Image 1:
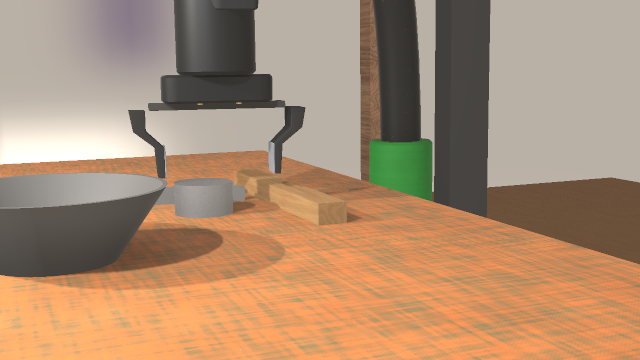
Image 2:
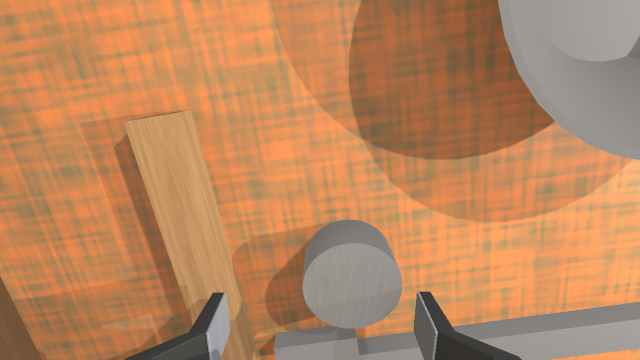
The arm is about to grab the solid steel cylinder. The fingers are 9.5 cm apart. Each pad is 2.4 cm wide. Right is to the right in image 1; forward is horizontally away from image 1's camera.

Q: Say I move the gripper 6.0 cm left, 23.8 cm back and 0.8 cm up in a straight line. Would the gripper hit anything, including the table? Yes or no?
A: Yes
